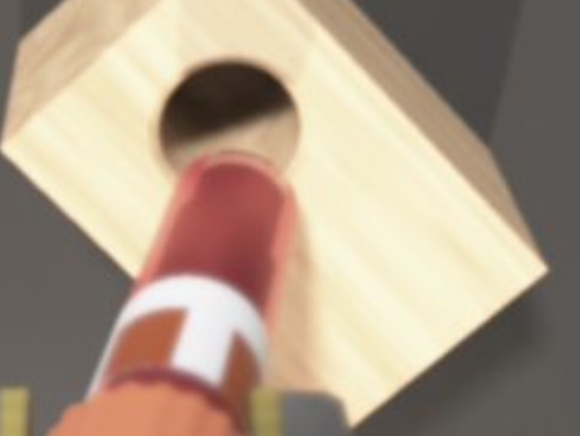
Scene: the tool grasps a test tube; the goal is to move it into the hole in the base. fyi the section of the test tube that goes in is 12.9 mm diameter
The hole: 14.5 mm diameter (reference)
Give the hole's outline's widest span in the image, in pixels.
145

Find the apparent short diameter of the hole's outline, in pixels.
135

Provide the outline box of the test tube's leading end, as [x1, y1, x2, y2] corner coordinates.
[177, 153, 293, 262]

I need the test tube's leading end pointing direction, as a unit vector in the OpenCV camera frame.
[0.14, -0.39, 0.91]

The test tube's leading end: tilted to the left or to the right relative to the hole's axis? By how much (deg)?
9 degrees right

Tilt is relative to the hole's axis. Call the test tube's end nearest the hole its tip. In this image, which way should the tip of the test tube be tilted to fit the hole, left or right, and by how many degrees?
Left, 9 degrees

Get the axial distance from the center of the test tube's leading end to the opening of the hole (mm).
5.7

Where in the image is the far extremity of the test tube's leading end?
(241,262)

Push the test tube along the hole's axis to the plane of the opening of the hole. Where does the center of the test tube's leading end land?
(232,187)

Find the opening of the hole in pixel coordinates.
(230,133)

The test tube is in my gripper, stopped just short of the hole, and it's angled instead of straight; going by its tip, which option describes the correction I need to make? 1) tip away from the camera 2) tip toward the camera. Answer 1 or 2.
2

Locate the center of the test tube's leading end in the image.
(235,208)

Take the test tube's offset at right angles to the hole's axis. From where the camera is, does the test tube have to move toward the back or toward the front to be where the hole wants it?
front

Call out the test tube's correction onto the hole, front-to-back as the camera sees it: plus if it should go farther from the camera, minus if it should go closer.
-5.8 mm

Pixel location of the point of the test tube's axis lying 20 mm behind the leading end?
(210,288)

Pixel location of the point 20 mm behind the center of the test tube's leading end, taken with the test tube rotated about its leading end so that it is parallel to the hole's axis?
(246,293)
